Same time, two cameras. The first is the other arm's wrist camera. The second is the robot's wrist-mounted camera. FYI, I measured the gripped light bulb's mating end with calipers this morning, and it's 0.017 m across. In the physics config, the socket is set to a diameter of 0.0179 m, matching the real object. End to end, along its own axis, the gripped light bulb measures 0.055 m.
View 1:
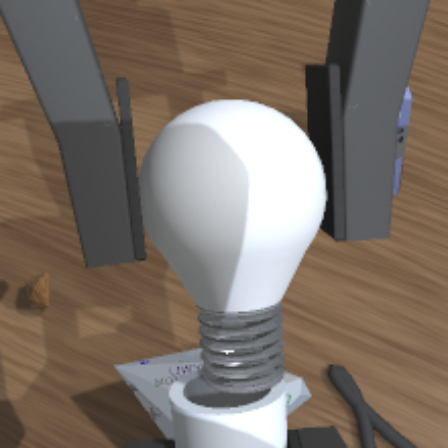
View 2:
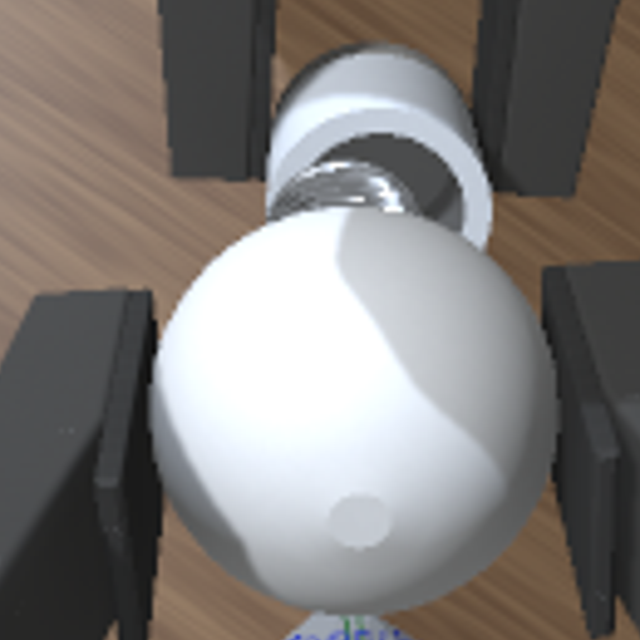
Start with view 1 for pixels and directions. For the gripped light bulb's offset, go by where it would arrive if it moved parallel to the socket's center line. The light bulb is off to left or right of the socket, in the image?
Right

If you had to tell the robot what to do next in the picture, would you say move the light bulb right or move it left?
I'd say move it left.

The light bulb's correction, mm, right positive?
-3.5 mm

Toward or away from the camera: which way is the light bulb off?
Away from the camera
